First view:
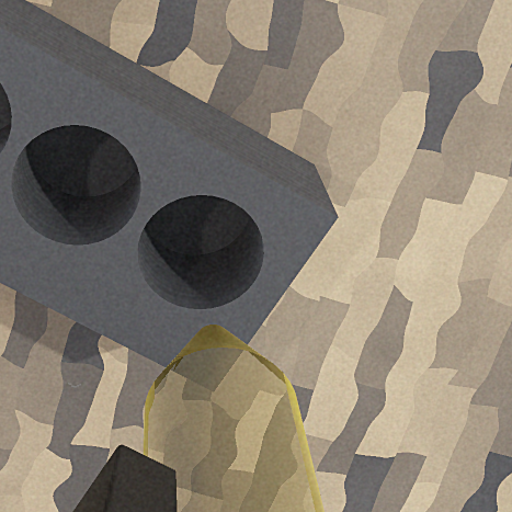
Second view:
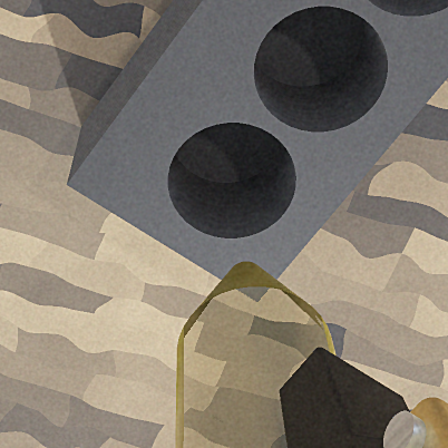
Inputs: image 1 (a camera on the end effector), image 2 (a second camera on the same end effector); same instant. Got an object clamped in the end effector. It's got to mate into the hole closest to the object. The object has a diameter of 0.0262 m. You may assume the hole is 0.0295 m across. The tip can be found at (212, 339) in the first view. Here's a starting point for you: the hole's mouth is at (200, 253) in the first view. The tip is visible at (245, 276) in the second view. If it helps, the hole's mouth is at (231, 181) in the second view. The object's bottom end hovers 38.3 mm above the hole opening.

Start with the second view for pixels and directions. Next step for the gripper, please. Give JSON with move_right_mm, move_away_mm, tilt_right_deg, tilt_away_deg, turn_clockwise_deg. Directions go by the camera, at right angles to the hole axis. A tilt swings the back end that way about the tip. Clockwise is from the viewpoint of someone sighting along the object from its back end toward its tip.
{"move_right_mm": -0.7, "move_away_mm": -0.6, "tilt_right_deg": 0, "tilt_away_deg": 0, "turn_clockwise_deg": 0}

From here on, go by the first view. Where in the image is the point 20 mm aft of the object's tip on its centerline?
(219, 402)

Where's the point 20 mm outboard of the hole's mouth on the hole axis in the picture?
(205, 296)

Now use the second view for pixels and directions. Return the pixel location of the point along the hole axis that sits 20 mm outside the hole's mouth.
(236, 225)

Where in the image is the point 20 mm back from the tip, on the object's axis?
(253, 341)

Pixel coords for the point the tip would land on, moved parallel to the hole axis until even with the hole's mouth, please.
(235, 183)

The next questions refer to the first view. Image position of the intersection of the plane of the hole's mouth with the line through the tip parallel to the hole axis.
(202, 250)

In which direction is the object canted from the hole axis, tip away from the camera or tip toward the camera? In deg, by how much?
0°
